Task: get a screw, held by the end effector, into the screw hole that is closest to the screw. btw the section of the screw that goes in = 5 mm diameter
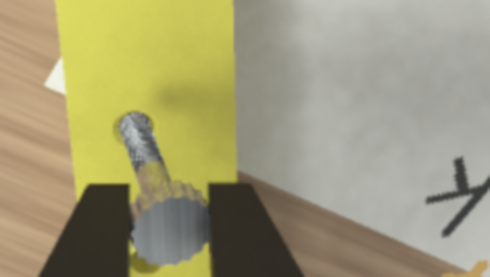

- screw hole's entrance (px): (136,129)
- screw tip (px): (133,124)
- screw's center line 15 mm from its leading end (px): (153,178)
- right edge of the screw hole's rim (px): (154,130)
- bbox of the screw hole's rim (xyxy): [118, 115, 154, 144]
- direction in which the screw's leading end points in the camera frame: [-0.21, -0.36, 0.91]
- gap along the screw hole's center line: 7.9 mm
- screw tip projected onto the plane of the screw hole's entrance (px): (134,96)

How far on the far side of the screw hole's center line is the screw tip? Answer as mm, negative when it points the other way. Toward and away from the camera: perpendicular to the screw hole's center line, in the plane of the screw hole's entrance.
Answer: -7.1

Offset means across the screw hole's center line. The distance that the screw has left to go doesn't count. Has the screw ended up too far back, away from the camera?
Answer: No

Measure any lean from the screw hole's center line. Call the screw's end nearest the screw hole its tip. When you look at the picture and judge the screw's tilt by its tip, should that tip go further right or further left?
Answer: The tip should go further right.

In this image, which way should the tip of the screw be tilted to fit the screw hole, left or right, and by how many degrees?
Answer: Right, 12.6 degrees

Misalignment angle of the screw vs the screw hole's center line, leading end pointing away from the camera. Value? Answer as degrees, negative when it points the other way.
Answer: +3.9

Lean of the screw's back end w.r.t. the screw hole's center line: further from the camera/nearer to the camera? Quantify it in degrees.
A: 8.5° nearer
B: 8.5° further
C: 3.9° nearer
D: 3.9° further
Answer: C
